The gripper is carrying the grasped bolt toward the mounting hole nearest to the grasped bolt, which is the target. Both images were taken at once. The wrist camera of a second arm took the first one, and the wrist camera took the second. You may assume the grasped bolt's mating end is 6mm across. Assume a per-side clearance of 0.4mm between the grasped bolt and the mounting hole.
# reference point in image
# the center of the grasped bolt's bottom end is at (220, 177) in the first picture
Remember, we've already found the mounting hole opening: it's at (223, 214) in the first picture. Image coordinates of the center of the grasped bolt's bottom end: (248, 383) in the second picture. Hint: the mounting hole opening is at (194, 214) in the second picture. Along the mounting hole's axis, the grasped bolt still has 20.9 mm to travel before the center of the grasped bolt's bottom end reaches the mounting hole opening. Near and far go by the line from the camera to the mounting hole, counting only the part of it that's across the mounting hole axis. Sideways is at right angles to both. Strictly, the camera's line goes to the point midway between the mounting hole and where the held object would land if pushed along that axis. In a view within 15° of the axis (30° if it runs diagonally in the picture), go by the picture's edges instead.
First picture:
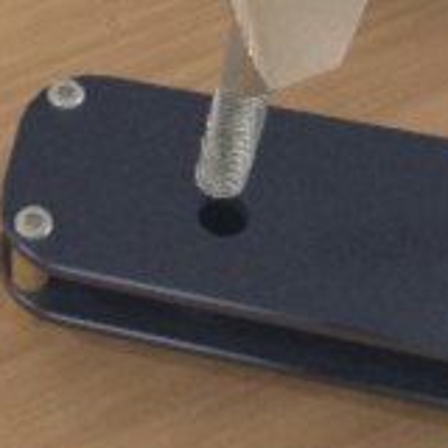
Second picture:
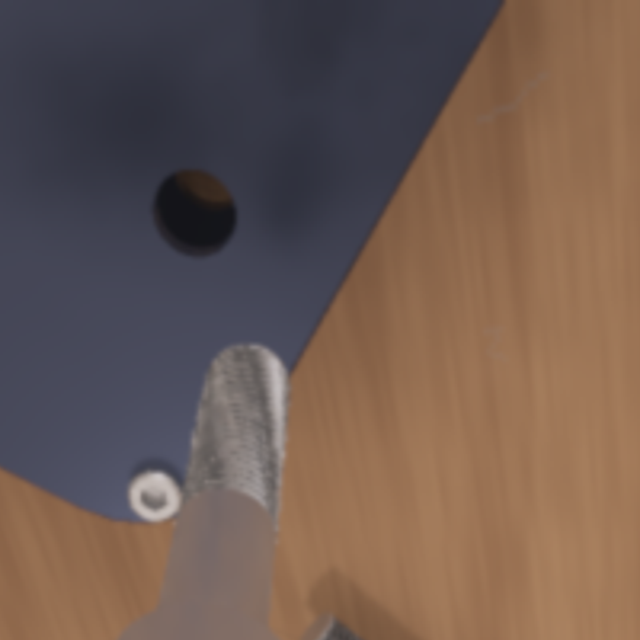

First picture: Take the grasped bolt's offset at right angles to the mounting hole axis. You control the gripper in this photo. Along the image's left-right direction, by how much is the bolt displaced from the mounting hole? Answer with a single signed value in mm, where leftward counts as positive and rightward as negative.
+1 mm

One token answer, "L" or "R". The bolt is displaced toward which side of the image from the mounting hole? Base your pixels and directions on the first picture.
L

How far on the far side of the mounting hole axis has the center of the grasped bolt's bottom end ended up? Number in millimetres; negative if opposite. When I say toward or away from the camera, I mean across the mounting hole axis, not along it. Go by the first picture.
-8

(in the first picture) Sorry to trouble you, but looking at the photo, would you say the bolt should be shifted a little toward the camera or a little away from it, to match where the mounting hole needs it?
away

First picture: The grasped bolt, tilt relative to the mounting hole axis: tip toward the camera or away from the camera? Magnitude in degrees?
away, 1 deg

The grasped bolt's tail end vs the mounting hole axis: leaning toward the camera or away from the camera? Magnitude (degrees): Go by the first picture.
toward, 1 deg
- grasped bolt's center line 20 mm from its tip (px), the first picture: (245, 84)
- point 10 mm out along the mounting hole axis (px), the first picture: (234, 175)
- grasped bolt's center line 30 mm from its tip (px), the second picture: (214, 610)
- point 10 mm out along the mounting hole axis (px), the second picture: (179, 251)
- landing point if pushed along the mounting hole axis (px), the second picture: (268, 286)
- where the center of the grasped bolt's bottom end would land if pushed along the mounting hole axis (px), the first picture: (198, 261)

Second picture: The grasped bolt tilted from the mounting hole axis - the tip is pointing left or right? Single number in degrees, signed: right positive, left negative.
-1

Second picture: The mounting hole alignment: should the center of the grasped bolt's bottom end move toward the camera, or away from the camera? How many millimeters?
toward, 3 mm

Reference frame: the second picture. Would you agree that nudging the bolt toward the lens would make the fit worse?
No
